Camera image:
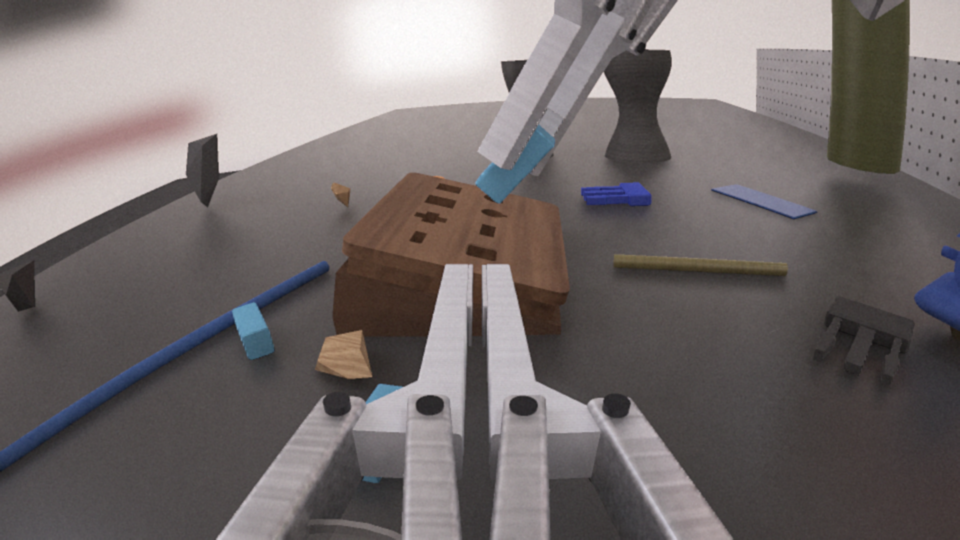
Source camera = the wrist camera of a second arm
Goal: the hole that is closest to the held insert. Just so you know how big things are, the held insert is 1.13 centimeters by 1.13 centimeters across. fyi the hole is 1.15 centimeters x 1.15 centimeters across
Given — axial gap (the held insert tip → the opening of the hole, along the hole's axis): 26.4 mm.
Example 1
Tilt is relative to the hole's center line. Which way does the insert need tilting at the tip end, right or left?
Right
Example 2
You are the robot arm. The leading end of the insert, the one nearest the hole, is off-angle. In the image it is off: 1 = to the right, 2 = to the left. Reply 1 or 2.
2
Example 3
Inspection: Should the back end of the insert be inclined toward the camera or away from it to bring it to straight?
The back end should be inclined 5° away from the camera.
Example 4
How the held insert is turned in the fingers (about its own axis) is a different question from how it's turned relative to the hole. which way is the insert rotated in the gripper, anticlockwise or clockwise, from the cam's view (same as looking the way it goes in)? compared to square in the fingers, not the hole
anticlockwise
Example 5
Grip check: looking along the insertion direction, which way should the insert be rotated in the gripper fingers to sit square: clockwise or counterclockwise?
Clockwise
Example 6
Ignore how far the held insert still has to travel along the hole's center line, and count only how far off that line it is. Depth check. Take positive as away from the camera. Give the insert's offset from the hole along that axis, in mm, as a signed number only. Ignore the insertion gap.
-7.0
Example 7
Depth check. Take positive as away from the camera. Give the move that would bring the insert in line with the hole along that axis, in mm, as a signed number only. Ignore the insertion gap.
+7.0
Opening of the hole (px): (482, 251)
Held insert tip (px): (489, 190)
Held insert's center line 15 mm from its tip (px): (517, 159)
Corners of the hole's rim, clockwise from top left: (469, 243), (497, 249), (495, 261), (465, 254)
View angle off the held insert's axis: 72°
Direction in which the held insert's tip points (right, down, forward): [-0.63, 0.64, 0.44]
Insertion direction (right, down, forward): [-0.20, 0.88, 0.42]
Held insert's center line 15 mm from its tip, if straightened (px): (498, 149)
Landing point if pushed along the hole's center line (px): (474, 257)
